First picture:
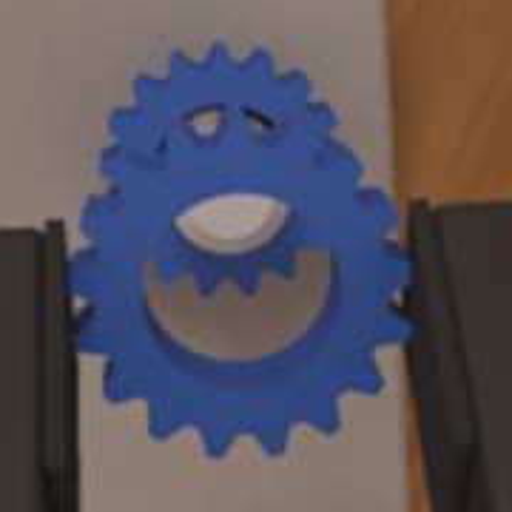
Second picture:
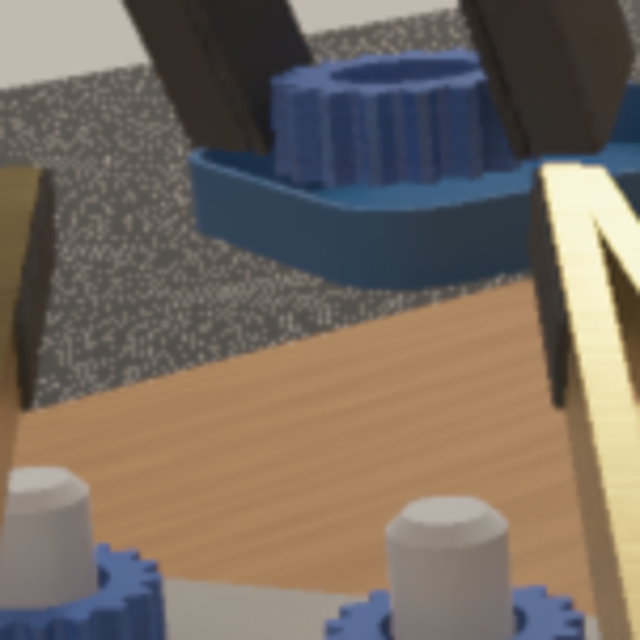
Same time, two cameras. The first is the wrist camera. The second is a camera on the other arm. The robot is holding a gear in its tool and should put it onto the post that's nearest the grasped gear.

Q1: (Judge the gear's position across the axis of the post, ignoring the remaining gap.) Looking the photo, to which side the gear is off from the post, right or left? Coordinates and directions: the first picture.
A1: Left
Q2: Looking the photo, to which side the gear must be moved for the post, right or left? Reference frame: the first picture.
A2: Right
